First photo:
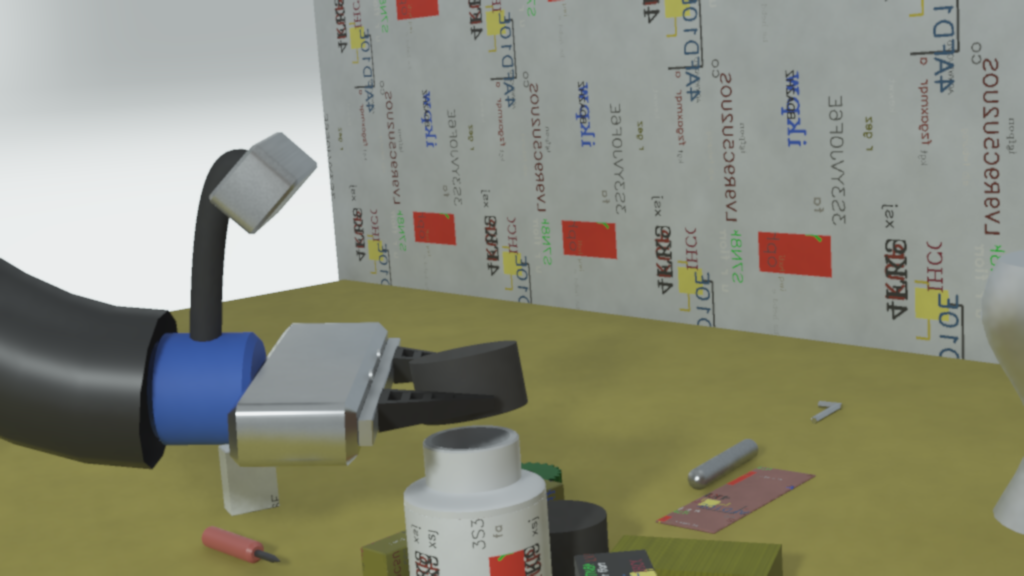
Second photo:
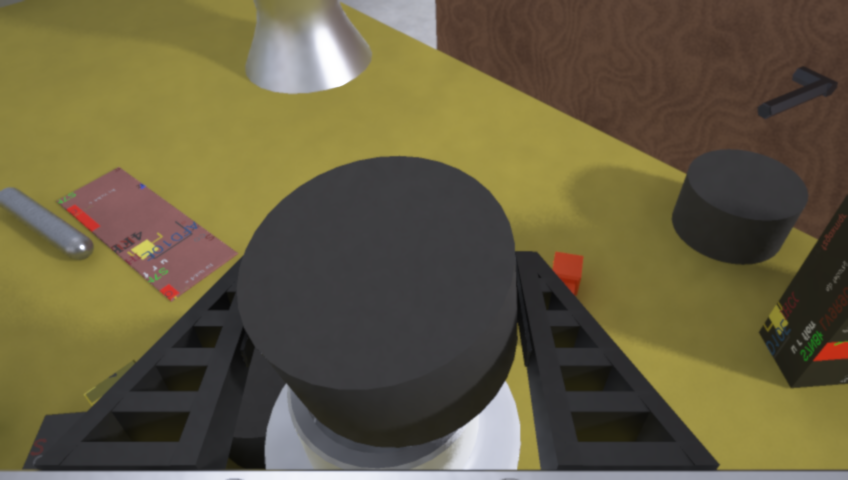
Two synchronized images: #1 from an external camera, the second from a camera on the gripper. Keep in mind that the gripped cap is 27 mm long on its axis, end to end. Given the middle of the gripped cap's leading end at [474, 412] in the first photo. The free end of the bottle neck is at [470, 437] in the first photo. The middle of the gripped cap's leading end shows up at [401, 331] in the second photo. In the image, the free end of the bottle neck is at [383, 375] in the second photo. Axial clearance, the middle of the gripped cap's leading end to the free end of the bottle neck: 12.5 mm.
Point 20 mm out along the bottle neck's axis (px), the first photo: [467, 393]
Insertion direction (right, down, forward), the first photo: [0.07, 0.98, 0.16]
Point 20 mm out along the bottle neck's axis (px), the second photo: [373, 320]
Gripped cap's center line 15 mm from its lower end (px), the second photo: [386, 292]
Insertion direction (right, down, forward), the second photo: [0.04, 0.70, 0.71]
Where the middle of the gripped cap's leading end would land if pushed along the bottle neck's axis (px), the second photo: [405, 364]
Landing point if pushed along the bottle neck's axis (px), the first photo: [476, 440]

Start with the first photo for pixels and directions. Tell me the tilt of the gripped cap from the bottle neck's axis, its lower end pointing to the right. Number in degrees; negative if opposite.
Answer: 7

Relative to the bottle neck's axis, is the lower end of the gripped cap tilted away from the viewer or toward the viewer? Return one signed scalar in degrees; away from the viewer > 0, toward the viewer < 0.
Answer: -6

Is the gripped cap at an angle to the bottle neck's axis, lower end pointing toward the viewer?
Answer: Yes

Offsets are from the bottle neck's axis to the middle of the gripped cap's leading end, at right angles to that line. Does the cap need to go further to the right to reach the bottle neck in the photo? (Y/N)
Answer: N

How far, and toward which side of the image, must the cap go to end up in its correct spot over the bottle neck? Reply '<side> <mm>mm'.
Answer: left 2.5mm

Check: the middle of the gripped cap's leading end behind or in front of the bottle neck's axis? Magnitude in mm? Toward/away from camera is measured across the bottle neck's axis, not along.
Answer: 4.9 mm in front

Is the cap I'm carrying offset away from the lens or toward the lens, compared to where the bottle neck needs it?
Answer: It's offset toward the lens.

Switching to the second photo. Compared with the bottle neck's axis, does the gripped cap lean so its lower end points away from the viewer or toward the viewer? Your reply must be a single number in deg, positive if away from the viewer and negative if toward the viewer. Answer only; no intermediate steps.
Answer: 6

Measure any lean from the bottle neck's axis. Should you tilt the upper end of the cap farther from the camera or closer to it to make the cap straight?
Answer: farther
